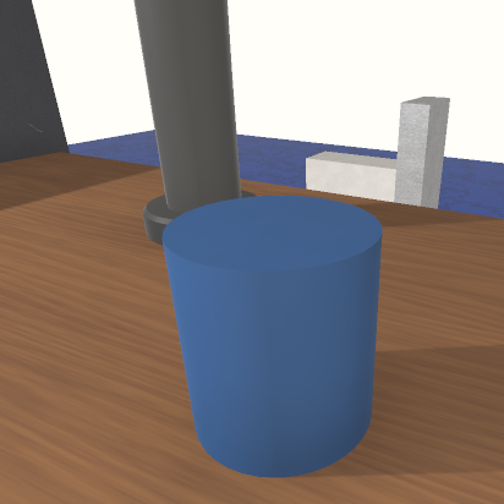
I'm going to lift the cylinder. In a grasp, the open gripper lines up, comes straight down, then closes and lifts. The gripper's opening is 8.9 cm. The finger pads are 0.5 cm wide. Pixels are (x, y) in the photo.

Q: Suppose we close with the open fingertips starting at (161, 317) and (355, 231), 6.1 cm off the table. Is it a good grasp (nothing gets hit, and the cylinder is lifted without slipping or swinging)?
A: Yes.
